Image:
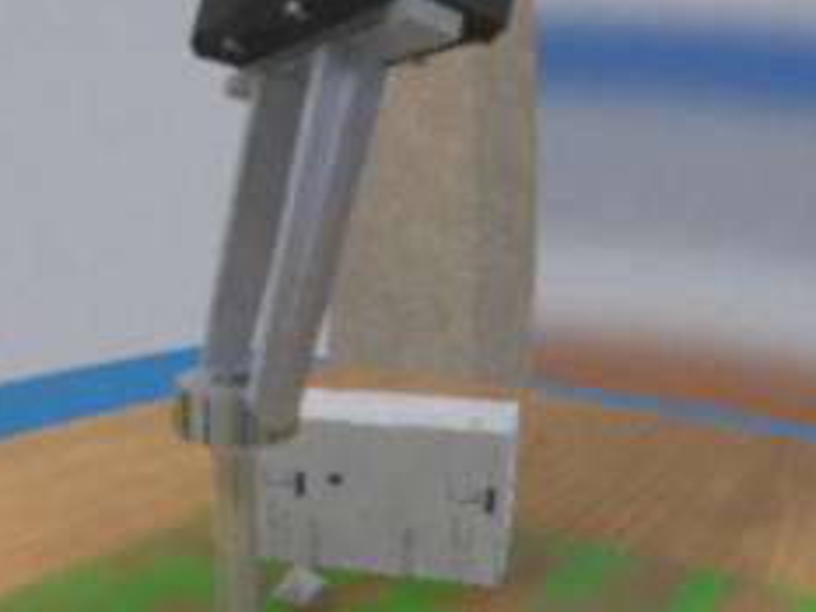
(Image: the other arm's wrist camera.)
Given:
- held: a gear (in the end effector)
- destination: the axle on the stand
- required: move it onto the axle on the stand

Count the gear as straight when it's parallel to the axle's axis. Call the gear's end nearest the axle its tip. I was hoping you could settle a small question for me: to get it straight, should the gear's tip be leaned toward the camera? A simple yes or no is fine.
Yes
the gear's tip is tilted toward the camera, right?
no
